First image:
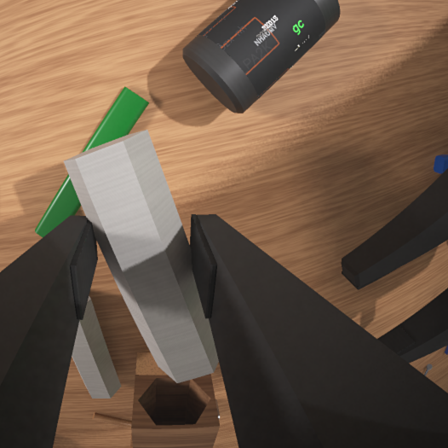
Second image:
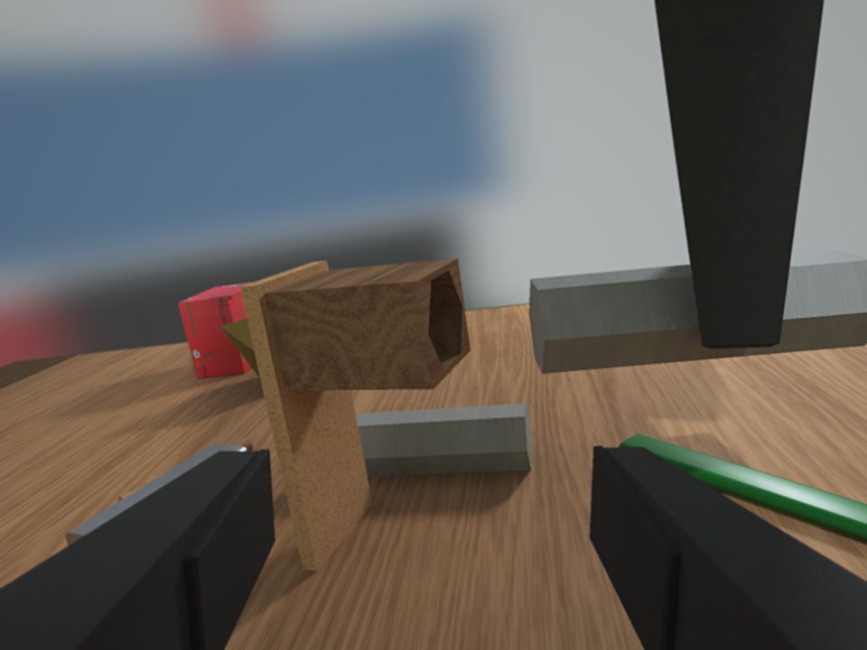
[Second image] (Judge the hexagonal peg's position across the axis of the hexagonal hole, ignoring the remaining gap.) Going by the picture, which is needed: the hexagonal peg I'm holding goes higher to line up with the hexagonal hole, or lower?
higher
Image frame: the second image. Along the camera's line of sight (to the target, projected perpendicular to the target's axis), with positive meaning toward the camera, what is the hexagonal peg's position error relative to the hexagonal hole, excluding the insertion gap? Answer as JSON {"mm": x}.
{"mm": 4}
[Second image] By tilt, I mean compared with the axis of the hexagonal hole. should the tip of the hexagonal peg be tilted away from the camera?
yes
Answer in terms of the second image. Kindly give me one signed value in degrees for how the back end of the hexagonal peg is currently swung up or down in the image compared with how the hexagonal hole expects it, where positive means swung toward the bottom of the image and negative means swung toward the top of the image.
-2°
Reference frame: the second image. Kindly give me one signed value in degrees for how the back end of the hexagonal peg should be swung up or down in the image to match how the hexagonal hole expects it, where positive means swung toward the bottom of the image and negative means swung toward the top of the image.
+2°
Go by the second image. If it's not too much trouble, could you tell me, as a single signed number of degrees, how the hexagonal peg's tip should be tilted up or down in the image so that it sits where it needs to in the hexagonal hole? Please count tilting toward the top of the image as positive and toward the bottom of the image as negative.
+2°
